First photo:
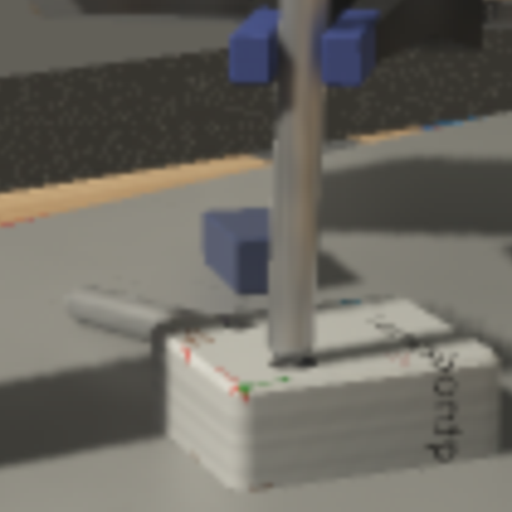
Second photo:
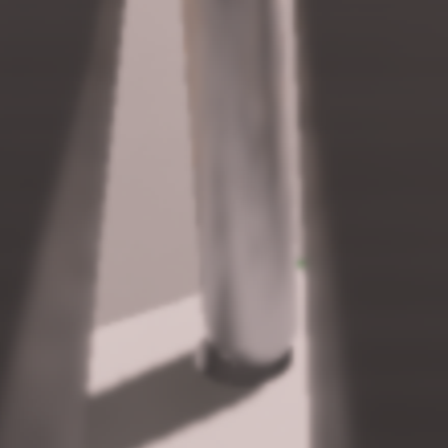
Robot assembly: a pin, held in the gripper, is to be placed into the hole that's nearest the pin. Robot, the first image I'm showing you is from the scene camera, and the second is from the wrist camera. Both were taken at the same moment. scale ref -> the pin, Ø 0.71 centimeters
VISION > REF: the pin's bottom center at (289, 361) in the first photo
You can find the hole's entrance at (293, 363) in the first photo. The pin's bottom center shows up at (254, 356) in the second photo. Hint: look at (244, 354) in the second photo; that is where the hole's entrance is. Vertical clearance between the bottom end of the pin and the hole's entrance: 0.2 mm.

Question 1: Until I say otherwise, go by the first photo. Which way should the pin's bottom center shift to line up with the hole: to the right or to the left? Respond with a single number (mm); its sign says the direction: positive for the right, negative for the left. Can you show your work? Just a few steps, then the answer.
Bottom at (289, 361), hole at (293, 363)
Gap along the axis ≈ 0.2 mm
Pushed straight in, it lands at (289, 362)
Its miss has a component of 4.4 px to the left
Scale that way ≈ 6.75 px/mm
Offset = 4.4 / 6.75 = 0.7 mm
=> 0.7
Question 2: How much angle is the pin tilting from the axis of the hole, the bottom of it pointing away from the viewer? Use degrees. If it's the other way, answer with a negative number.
1
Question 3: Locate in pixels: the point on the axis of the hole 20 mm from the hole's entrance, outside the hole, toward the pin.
(291, 233)
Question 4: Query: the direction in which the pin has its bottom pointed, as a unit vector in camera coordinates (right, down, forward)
[-0.07, 0.96, 0.28]
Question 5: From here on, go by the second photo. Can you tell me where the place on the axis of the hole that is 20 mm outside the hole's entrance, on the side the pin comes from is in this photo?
(244, 110)
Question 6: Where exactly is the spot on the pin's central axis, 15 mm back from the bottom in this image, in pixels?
(242, 174)
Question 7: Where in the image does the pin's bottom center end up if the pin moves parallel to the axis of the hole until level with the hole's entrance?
(254, 358)
